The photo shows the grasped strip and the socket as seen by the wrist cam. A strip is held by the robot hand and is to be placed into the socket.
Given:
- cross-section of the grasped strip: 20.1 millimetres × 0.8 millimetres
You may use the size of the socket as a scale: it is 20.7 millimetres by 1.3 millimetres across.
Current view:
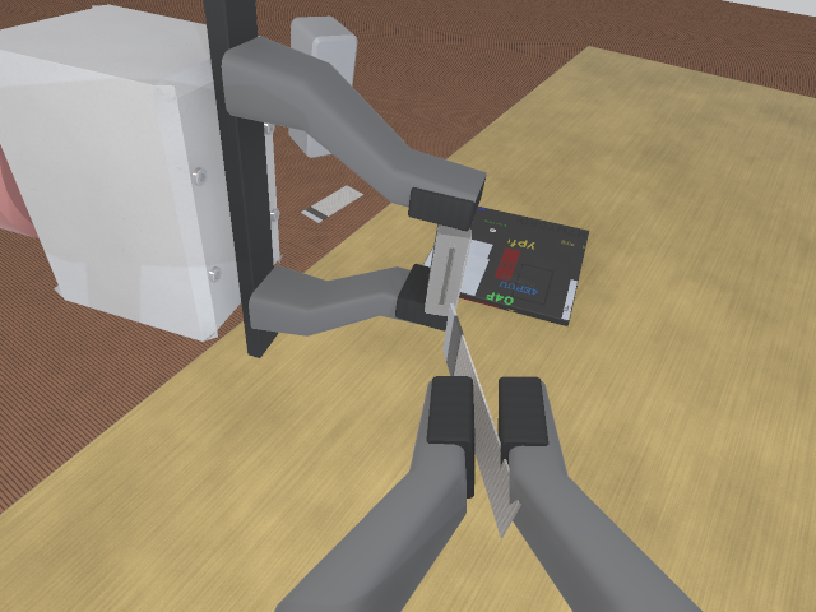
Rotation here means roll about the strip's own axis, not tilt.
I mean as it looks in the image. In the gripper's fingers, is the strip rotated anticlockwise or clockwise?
clockwise
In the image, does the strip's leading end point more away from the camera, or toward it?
away
